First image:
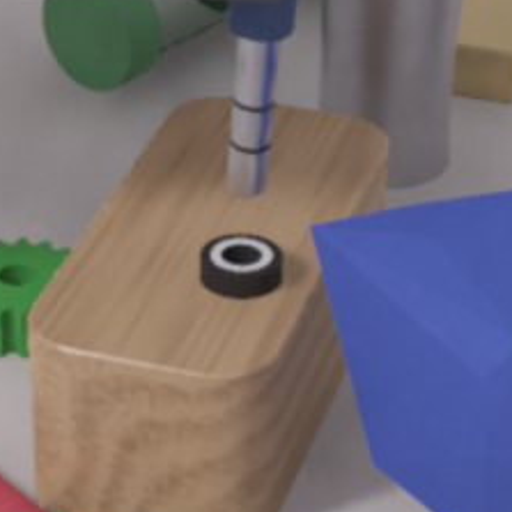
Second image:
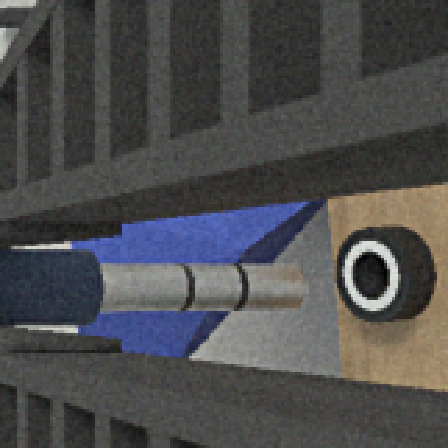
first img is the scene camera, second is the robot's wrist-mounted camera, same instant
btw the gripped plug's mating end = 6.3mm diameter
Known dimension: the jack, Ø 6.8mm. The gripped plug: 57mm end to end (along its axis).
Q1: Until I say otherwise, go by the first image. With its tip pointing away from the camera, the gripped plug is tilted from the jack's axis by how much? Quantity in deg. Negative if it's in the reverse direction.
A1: 6
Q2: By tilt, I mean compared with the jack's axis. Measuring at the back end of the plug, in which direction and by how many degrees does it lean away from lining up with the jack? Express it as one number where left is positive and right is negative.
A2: -3°
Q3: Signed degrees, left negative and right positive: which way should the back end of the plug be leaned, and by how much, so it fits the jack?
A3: -3°
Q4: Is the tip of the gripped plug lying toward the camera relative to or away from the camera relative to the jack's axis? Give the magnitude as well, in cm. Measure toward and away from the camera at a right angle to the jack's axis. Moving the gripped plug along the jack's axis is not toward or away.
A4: Away, 0.1 cm
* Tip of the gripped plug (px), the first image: (246,189)
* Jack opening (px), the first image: (241,254)
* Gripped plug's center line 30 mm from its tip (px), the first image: (260,24)
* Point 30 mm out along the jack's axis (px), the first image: (245,84)
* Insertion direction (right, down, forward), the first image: [-0.01, 0.84, 0.55]
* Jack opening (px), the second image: (370,275)
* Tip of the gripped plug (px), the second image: (297,287)
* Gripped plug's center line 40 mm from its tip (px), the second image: (13,287)
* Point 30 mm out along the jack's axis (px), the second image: (175,294)
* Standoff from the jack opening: 1.1 cm
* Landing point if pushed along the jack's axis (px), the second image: (369,280)
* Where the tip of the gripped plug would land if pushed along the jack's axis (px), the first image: (244,253)
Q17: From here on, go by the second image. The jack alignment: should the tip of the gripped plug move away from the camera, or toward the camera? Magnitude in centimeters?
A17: 0.0 cm
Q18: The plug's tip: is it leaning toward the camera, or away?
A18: toward
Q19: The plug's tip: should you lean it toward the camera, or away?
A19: away
